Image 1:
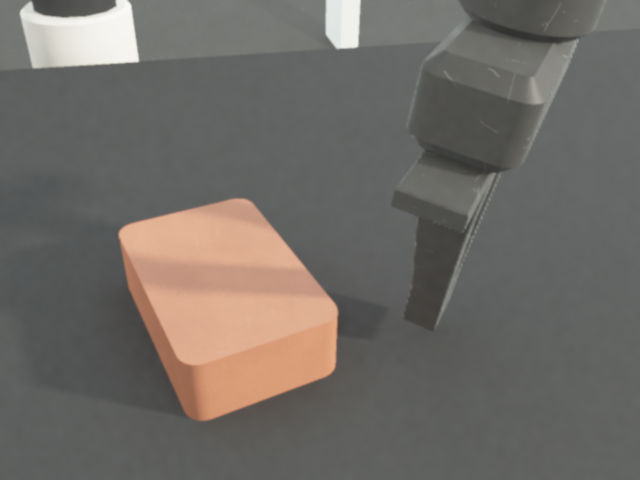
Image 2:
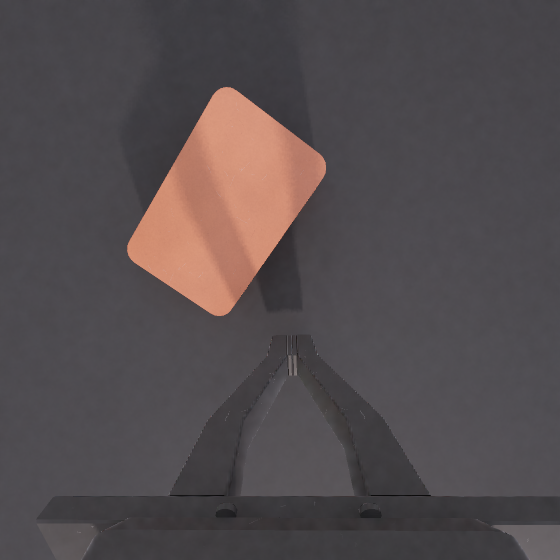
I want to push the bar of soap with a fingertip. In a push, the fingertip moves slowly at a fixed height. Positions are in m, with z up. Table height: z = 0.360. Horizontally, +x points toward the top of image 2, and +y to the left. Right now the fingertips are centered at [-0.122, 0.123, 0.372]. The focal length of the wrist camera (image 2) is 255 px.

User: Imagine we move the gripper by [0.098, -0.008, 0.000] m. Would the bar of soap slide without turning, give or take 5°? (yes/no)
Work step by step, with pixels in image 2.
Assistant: The push goes from [291, 344] to [309, 165].
In image 2, it goes mostly up.
The center of mass is at [229, 213].
The push's line passes right of the center of mass.
Pushing up, right of the center of mass, turns it counterclockwise.
Answer: no
